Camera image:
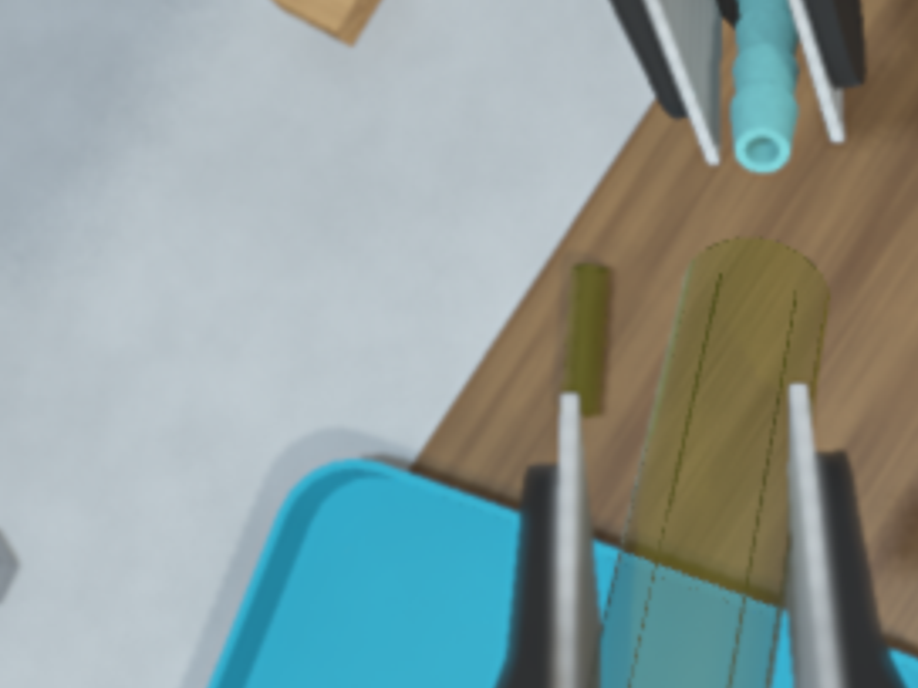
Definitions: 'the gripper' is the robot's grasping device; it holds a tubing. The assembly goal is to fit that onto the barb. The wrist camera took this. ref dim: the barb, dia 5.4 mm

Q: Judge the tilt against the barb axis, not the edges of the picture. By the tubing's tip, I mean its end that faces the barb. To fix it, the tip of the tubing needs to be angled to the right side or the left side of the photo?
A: It needs to be angled to the left side.
